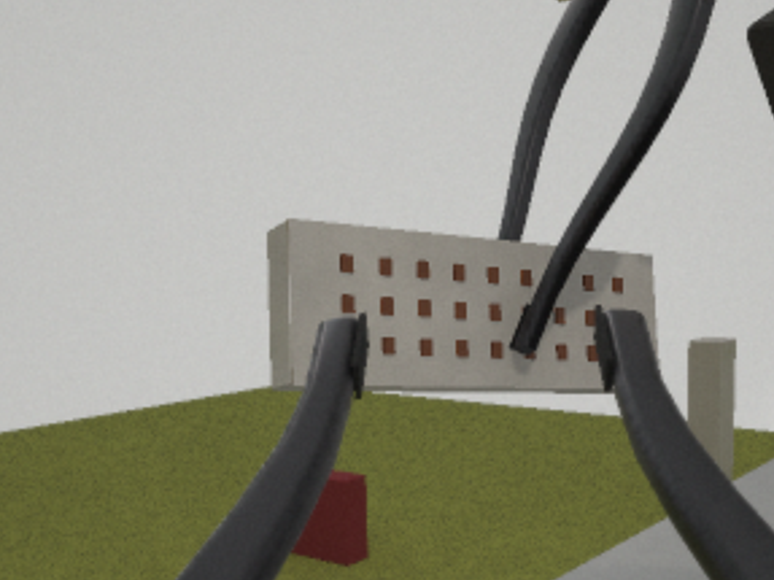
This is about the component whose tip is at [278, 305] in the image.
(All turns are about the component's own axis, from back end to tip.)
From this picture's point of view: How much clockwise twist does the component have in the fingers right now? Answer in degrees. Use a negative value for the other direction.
-17.0
